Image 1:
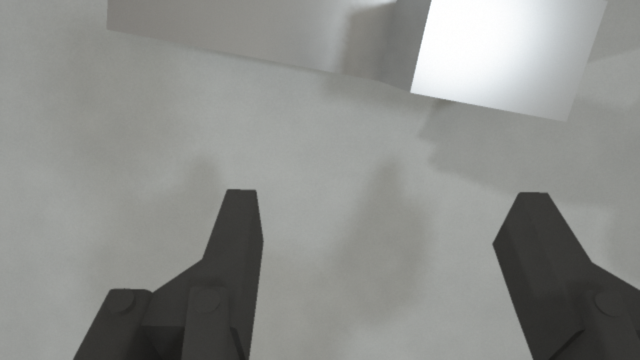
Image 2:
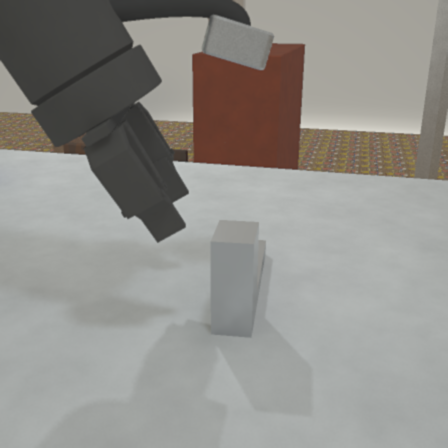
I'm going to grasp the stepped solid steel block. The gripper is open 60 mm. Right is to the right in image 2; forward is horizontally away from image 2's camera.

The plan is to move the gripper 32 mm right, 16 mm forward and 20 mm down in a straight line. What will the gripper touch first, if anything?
The stepped solid steel block
